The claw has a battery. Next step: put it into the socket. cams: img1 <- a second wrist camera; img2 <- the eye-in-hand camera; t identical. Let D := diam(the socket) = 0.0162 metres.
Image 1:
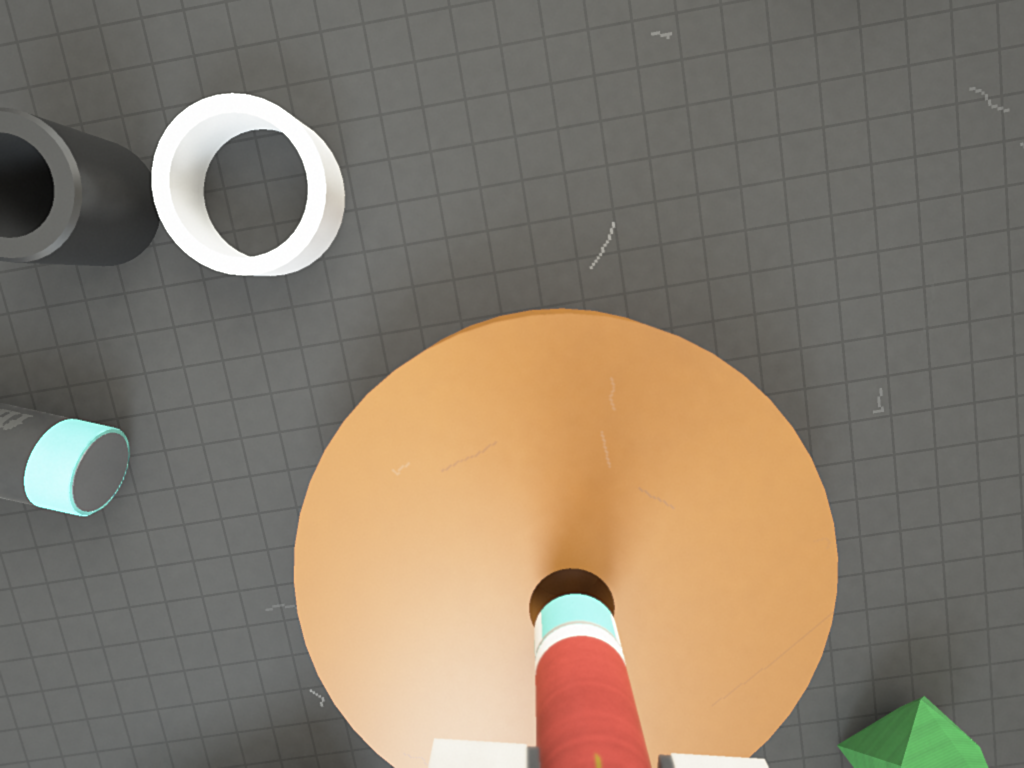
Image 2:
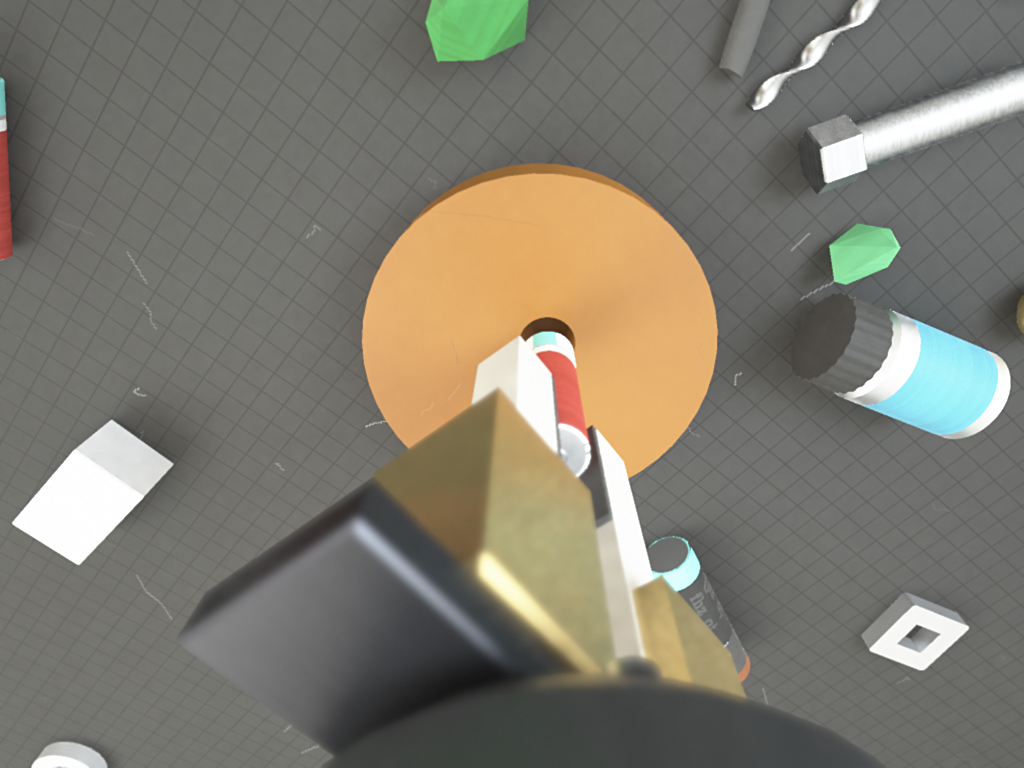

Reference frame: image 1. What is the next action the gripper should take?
It's lined up and straight, so slide it straight in.
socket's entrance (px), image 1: (571, 608)
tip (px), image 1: (575, 631)
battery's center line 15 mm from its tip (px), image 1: (582, 686)
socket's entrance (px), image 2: (547, 343)
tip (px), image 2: (547, 355)
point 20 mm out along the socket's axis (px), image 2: (549, 373)
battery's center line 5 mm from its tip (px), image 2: (547, 363)
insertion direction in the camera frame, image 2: [0.02, -0.43, 0.90]
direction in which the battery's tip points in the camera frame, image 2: [0.02, -0.43, 0.90]
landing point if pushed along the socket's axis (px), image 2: (546, 344)
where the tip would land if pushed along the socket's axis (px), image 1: (571, 607)
